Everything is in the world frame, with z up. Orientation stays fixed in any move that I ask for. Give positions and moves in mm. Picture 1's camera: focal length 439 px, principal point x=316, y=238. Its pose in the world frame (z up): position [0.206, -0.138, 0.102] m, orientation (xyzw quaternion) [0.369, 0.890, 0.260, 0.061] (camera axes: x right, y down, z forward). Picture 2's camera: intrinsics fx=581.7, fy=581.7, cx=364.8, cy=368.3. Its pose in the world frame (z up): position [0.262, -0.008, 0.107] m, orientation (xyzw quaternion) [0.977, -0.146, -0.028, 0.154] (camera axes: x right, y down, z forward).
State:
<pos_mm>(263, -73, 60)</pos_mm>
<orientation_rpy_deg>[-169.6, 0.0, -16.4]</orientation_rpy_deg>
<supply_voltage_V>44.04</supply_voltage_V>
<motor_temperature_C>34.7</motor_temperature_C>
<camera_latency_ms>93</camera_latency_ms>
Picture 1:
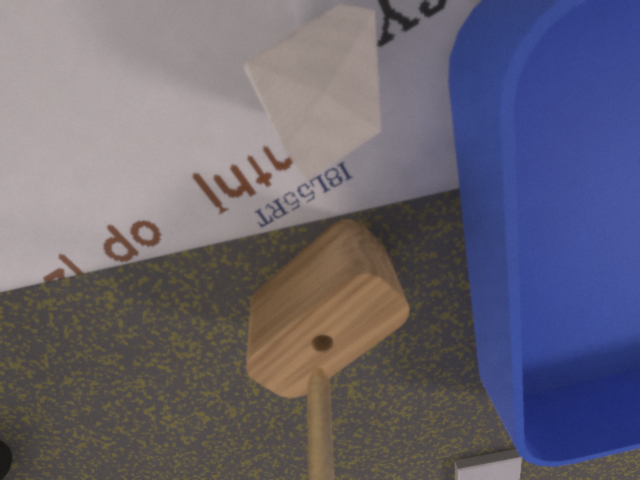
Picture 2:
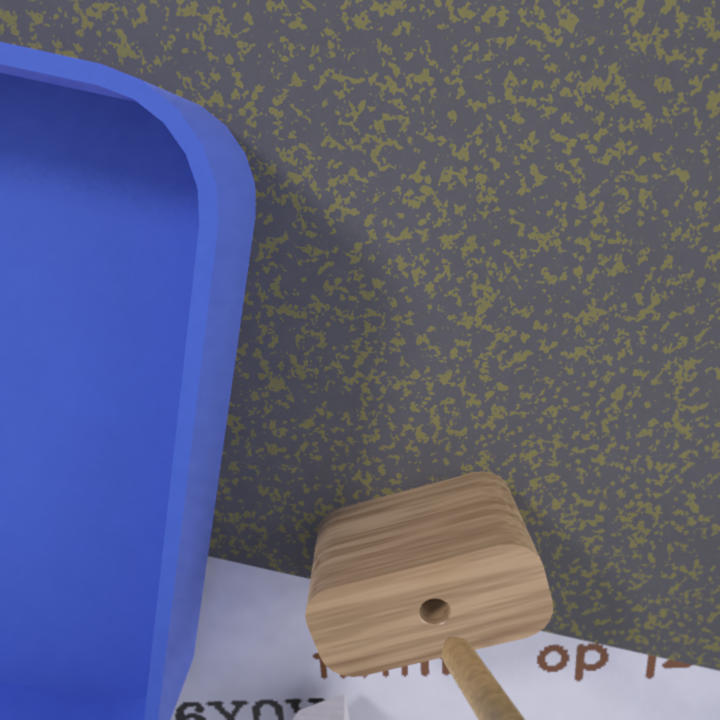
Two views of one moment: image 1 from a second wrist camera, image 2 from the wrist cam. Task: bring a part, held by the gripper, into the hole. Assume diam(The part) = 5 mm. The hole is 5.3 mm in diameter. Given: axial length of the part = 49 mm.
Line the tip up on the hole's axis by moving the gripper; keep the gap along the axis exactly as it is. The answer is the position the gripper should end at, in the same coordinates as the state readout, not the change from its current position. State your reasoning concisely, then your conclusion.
Now at (263, -73, 60)
Move by (-2, 0, 0)
x: 263 - 2 = 261
y: -73 + 0 = -73
z: 60 + 0 = 60
Answer: (261, -73, 60)
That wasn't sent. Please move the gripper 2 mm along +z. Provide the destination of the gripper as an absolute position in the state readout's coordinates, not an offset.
(263, -73, 62)
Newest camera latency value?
93 ms
